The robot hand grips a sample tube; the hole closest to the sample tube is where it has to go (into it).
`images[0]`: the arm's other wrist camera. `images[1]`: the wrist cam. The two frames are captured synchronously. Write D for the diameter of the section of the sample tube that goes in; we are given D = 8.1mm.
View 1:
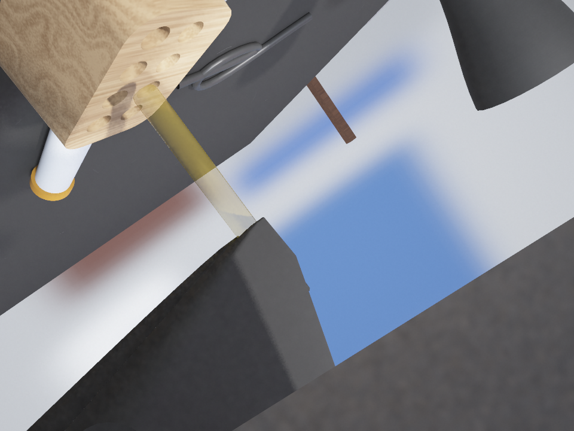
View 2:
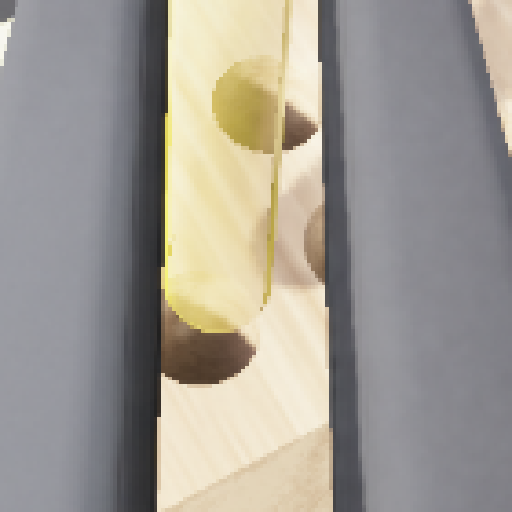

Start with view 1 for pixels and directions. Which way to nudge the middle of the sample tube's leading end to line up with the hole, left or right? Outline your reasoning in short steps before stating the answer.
Tip at (143, 91), hole at (133, 71)
Gap along the axis ≈ 6.3 mm
Pushed straight in, it lands at (130, 73)
Its miss has a component of 4.2 px left
Scale that way ≈ 3.37 px/mm
Offset = 4.2 / 3.37 = 1.2 mm
Final answer: right
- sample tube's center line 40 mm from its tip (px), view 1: (224, 199)
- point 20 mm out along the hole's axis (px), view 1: (175, 127)
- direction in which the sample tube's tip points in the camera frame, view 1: [-0.58, -0.80, -0.14]
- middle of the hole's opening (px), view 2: (199, 327)
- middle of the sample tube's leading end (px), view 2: (217, 287)
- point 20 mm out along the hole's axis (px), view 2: (204, 180)
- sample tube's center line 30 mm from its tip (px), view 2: (228, 45)
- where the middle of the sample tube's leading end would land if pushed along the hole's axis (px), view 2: (215, 331)

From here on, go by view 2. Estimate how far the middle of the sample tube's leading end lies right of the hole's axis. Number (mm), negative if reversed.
1.2

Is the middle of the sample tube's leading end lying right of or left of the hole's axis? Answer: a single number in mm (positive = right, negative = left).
1.2
